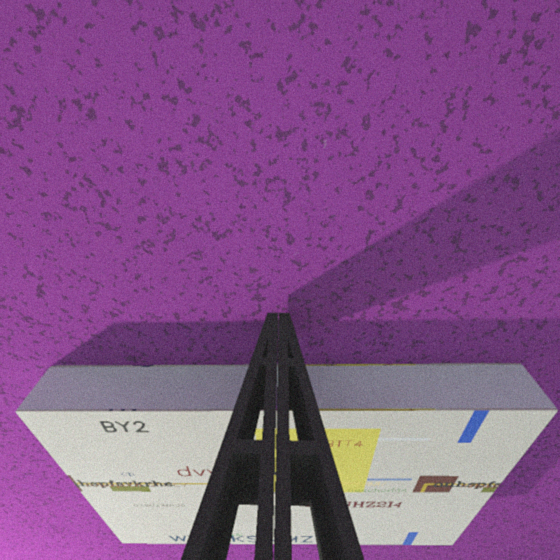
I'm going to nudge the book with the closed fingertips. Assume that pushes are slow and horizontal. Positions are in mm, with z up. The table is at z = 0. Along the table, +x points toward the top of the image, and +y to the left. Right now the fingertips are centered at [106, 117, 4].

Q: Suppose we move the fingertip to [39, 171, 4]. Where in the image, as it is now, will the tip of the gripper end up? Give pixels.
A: [171, 429]

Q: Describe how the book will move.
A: It slides, and turns counterclockwise by about 25° (seen from above).

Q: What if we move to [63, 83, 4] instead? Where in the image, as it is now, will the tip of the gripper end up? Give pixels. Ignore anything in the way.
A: [353, 402]
